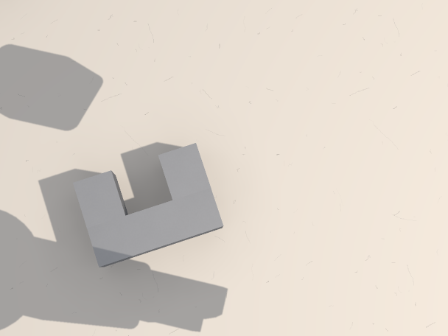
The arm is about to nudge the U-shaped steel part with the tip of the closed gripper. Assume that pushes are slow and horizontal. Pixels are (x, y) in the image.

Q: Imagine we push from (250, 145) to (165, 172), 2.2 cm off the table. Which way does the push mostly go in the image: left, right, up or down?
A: left

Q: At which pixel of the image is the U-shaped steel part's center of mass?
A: (150, 210)

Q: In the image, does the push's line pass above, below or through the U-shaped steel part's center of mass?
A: Above it

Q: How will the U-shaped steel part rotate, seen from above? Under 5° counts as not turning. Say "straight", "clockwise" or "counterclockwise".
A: counterclockwise
